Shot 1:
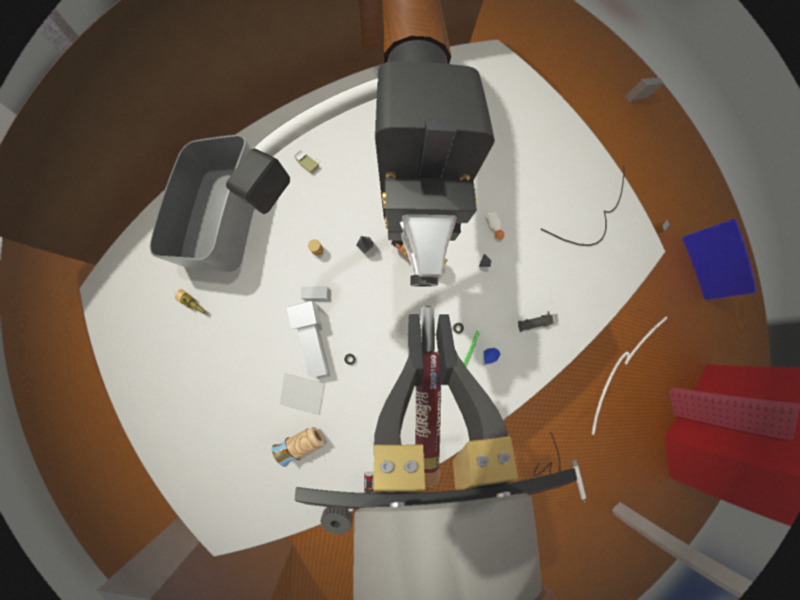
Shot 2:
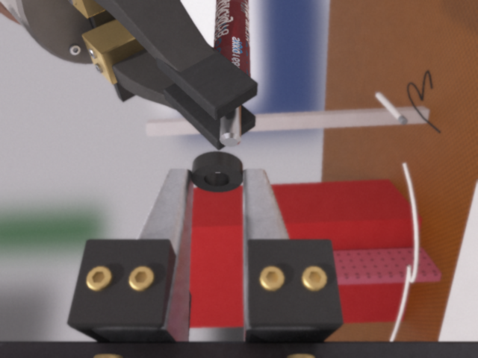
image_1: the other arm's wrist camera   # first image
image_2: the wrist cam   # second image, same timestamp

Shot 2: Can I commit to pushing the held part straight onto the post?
No. Move the held part 0.004 m right and 0.002 m away from the camera. Then push it straight on.
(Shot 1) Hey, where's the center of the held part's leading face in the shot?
(424, 285)
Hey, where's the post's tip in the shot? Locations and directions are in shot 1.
(428, 305)
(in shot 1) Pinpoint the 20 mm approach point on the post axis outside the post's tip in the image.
(427, 268)
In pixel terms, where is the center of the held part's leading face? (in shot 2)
(217, 165)
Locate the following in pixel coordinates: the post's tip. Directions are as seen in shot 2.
(230, 142)
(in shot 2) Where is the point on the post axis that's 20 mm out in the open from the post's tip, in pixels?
(229, 198)
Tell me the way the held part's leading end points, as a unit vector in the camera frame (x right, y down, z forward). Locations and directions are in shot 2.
[0.00, -0.84, 0.54]
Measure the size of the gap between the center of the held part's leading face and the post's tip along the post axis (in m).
0.010 m
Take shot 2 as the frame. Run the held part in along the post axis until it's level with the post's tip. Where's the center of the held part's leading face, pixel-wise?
(218, 138)
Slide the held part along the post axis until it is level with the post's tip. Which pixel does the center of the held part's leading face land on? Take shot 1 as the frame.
(424, 305)
